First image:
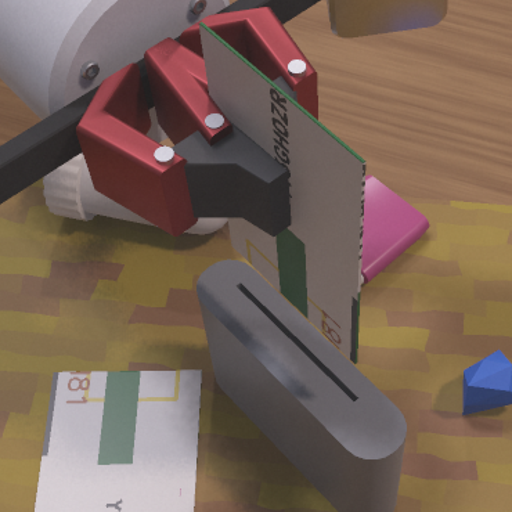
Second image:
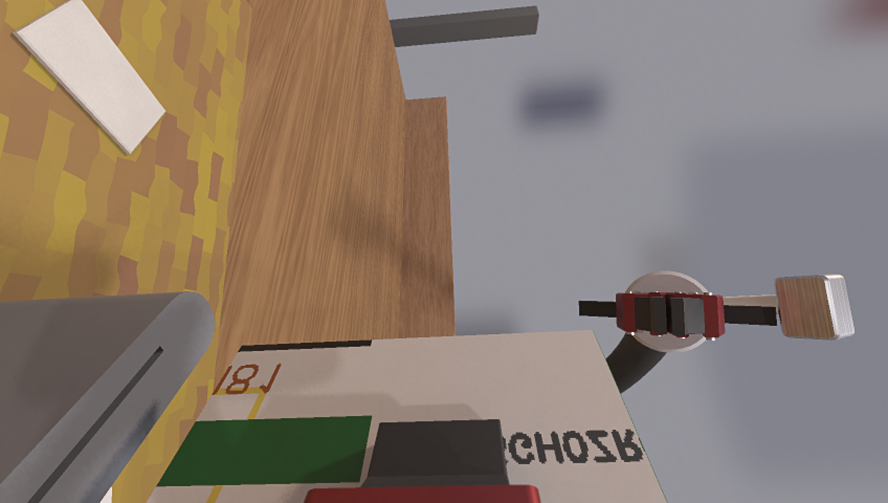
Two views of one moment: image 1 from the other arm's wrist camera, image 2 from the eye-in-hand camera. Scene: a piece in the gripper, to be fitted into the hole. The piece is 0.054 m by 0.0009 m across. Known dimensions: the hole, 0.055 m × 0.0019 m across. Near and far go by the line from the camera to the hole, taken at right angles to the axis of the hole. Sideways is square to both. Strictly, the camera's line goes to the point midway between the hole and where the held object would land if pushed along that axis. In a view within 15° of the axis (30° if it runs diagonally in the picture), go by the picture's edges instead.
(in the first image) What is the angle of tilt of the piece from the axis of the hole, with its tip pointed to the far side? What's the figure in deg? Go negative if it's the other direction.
0.1

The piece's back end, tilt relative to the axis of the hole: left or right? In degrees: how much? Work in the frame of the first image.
Right, 0.1°

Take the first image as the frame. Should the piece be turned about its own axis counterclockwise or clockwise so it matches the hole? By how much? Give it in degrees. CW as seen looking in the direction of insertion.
0.0°

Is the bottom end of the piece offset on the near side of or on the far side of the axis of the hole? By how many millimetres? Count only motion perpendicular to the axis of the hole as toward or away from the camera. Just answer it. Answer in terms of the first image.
Far side, 0.1 mm
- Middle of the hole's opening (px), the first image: [295, 340]
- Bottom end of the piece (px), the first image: [292, 302]
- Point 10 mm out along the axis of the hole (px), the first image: [294, 323]
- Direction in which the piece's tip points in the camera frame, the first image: [0.01, 0.49, 0.87]
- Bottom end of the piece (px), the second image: [173, 459]
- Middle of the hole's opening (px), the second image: [67, 461]
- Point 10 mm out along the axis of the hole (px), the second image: [116, 460]
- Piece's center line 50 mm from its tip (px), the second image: [437, 452]
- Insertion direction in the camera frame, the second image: [-1.00, 0.06, 0.06]
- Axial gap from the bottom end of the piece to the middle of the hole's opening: 21.4 mm
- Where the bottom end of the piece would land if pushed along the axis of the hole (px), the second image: [67, 462]
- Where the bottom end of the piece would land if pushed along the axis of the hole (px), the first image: [295, 340]

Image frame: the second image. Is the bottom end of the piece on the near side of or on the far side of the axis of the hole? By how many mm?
0.0 mm
